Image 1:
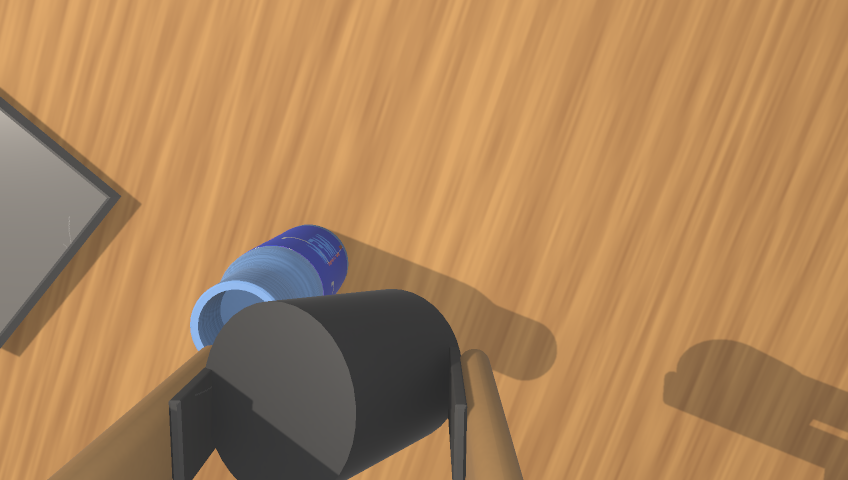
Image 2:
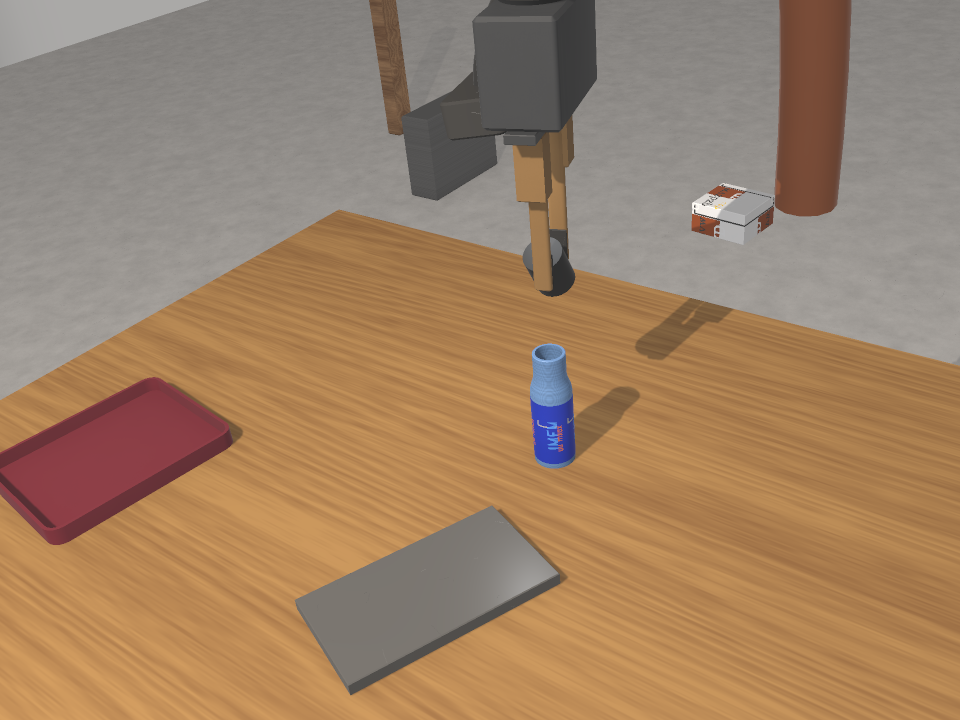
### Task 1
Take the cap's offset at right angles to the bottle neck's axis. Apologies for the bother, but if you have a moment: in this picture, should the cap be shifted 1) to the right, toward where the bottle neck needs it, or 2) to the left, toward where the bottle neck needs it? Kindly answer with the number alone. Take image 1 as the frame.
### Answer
2
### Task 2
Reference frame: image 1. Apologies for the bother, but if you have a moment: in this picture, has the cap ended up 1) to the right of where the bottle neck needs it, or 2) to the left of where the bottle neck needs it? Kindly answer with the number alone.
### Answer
1
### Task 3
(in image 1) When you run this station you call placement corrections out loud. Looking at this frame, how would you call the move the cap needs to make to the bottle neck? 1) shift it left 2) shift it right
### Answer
1
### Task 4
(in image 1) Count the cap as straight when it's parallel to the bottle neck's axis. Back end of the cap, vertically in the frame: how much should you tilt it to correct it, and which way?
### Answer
8°, down
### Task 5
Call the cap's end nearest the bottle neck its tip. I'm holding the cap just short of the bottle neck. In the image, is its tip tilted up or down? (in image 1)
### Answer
Down
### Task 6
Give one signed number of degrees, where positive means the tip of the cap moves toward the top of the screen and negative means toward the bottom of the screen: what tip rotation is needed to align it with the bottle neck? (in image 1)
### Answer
8
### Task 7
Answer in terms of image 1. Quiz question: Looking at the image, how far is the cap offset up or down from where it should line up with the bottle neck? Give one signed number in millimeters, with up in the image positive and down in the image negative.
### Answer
+2.9 mm
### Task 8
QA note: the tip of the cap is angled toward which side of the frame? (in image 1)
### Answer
Right
